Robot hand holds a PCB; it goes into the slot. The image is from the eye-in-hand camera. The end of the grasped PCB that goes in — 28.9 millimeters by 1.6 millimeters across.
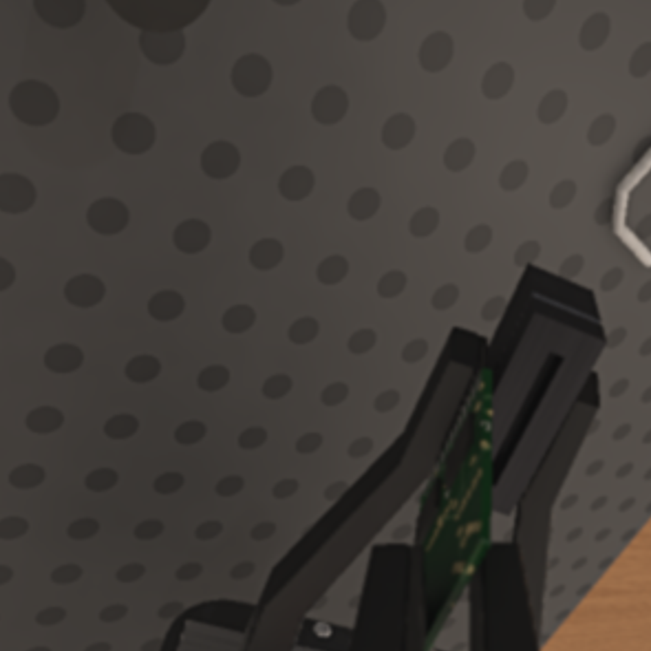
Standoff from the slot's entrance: 12 mm
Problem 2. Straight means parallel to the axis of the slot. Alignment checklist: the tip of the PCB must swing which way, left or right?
left
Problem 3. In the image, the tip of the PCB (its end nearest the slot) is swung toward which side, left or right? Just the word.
right
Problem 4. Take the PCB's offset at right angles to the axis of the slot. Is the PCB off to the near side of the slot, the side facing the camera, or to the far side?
near
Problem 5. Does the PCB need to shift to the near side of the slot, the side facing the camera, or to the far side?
far
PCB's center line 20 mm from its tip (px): (450, 505)
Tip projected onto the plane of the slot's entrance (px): (455, 402)
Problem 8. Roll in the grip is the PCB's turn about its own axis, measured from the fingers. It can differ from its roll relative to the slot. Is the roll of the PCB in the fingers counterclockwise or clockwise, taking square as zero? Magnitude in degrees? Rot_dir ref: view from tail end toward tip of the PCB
23° clockwise
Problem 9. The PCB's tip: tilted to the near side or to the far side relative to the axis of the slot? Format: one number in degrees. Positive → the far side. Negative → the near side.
-1
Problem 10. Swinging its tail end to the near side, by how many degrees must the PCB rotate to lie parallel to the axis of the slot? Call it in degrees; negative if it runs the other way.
1
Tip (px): (454, 436)
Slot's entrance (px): (521, 422)
